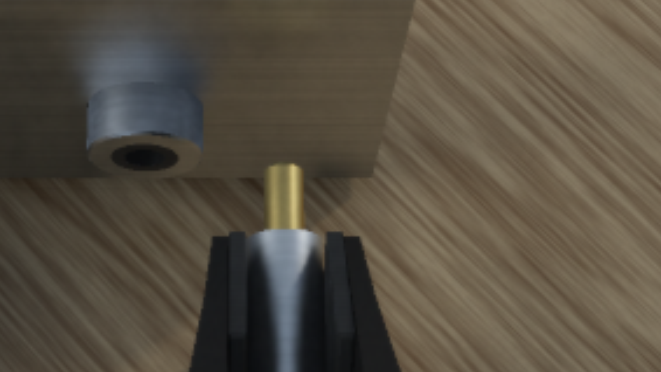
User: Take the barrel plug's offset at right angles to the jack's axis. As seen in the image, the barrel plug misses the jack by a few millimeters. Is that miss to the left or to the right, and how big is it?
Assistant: To the right, 19 mm
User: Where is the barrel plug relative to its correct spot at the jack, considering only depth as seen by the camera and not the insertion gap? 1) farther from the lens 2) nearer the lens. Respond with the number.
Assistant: 2
